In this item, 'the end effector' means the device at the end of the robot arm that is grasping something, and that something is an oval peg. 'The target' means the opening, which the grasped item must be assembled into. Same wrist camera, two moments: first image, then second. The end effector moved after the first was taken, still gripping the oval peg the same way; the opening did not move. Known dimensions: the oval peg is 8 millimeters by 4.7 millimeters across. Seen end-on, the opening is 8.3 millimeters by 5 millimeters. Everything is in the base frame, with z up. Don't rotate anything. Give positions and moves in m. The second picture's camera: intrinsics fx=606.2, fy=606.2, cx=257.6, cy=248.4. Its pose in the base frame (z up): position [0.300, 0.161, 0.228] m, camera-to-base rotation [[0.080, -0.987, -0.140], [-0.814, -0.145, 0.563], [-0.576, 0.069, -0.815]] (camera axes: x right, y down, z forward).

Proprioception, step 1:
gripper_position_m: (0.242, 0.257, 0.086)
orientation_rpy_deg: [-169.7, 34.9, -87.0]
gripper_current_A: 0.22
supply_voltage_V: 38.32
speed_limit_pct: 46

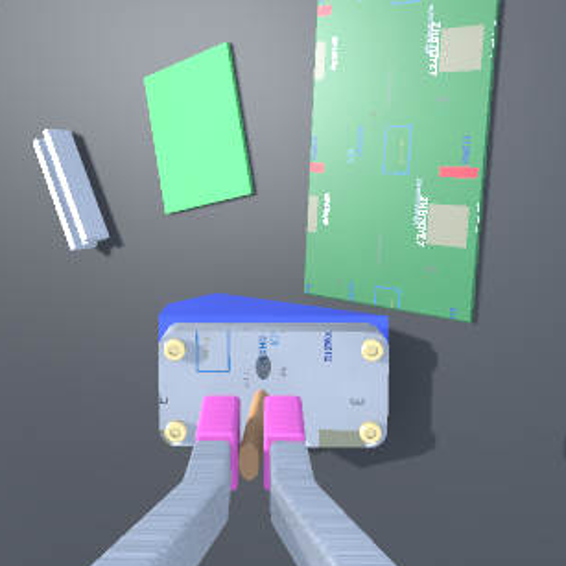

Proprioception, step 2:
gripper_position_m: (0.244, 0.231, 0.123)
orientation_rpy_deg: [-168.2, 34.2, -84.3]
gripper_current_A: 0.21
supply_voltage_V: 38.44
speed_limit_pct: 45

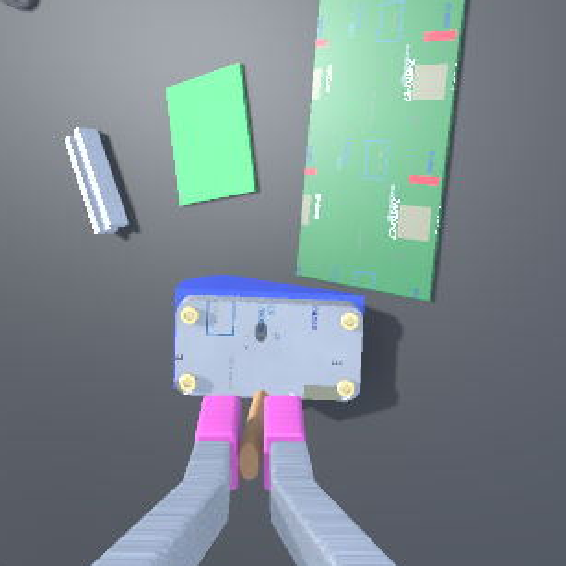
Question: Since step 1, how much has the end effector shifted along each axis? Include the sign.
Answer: (0.002, -0.026, 0.037)

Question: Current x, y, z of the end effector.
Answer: (0.244, 0.231, 0.123)

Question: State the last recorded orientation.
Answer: [-168.2, 34.2, -84.3]
